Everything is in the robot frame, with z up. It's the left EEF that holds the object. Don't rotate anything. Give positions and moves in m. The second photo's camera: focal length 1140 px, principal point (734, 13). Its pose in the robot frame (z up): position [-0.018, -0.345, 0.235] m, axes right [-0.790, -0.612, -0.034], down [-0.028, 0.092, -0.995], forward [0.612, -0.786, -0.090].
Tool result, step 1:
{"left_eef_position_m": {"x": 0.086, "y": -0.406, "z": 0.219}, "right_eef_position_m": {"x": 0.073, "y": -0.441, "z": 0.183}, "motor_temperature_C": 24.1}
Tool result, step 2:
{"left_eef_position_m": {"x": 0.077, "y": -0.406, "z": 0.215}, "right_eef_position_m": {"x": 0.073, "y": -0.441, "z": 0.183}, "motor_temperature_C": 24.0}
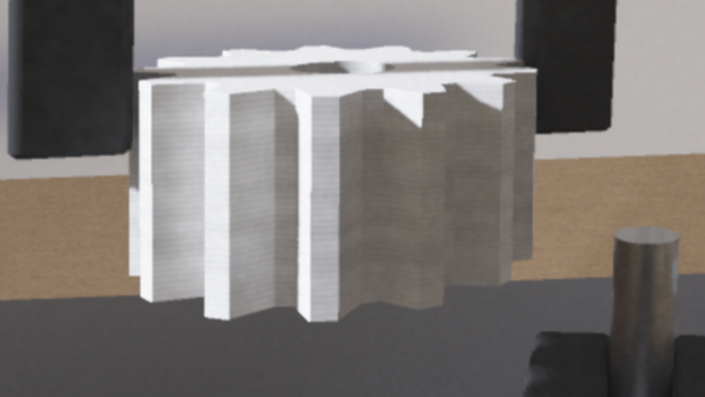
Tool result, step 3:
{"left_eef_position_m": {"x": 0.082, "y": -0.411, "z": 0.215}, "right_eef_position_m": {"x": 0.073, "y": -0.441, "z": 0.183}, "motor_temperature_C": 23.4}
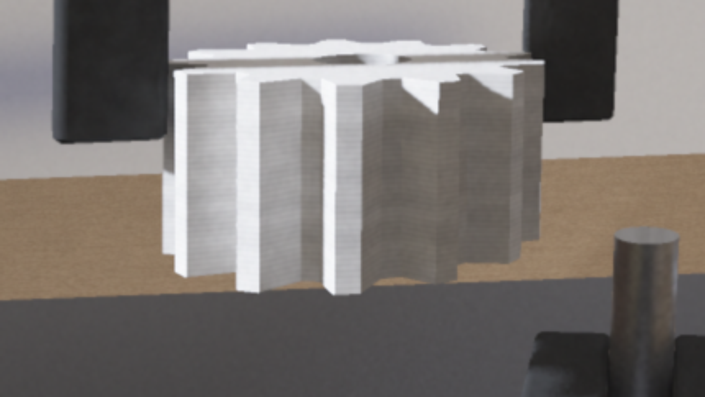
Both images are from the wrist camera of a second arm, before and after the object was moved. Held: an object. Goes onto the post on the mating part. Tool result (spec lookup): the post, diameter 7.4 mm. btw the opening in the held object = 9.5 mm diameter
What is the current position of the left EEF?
{"x": 0.082, "y": -0.411, "z": 0.215}
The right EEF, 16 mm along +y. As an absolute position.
{"x": 0.073, "y": -0.425, "z": 0.183}
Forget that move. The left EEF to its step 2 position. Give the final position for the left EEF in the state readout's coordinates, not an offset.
{"x": 0.077, "y": -0.406, "z": 0.215}
